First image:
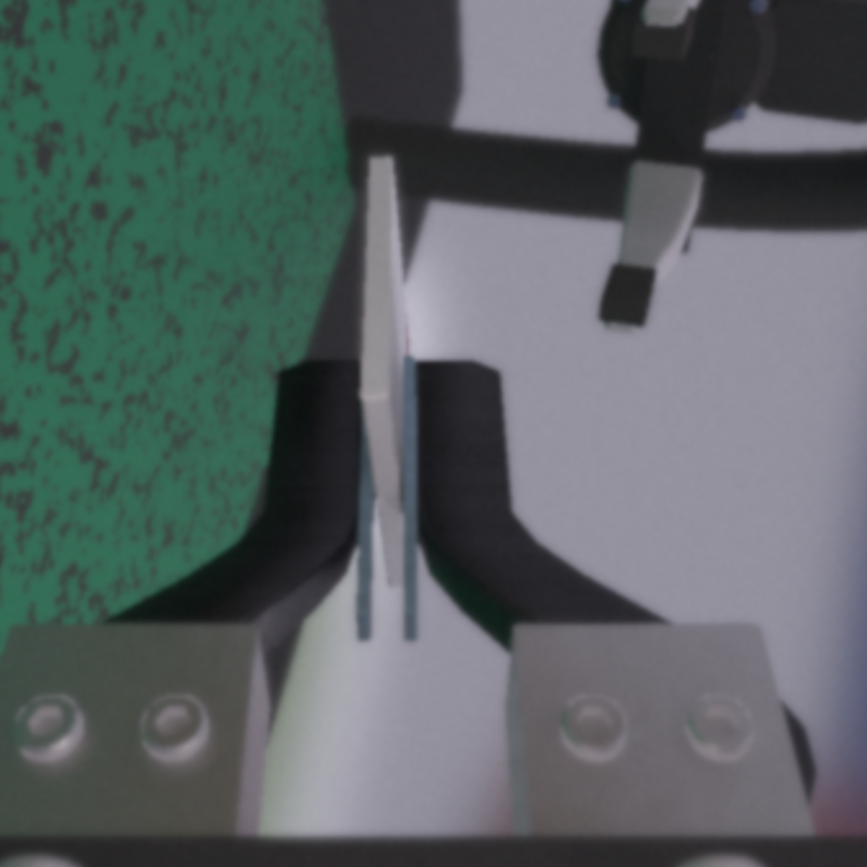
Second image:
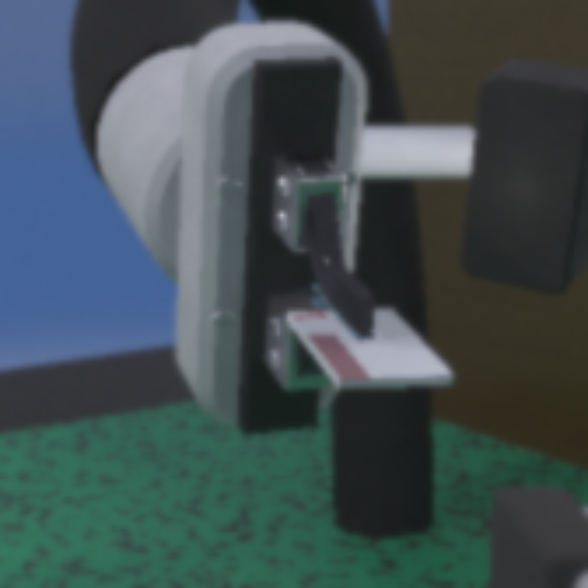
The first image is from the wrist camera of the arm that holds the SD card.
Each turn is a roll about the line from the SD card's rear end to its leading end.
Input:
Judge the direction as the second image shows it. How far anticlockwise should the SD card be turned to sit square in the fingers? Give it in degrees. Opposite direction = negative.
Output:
4

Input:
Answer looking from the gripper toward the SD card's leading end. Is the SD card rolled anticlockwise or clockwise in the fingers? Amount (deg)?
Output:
4° anticlockwise

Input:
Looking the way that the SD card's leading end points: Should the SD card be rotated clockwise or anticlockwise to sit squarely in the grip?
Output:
clockwise
